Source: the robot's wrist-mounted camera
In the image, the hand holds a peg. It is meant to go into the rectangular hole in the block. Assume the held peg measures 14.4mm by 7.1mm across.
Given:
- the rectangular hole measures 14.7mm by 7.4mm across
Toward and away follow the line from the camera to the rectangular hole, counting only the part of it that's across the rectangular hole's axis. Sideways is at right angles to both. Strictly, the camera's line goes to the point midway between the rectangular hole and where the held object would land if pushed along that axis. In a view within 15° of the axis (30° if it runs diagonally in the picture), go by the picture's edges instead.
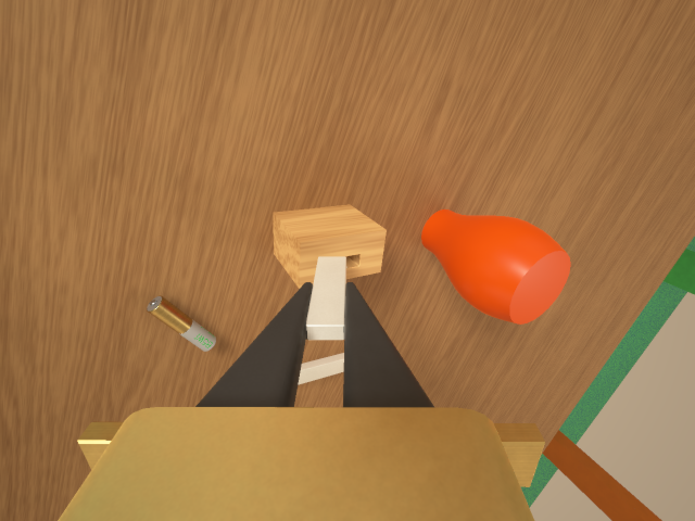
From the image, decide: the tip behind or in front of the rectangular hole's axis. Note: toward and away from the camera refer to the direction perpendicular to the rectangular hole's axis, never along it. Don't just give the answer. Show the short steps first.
Tip at [332, 262], rectangular hole at [348, 262]
Gap along the axis ≈ 4.9 mm
Pushed straight in, it lands at [328, 258]
Its miss has a component of 17.2 px toward the viewer
Scale that way ≈ 1.46 px/mm
Offset = 17.2 / 1.46 = 11.8 mm
Answer: in front

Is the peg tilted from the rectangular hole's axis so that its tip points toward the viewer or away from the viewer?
away

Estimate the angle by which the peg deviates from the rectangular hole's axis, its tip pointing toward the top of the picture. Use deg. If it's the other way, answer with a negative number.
+19

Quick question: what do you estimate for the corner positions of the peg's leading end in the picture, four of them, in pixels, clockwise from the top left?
[319, 257], [345, 257], [345, 267], [319, 267]

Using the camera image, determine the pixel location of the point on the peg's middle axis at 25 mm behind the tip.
[329, 287]

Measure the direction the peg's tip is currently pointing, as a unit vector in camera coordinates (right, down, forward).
[0.01, -0.44, 0.90]
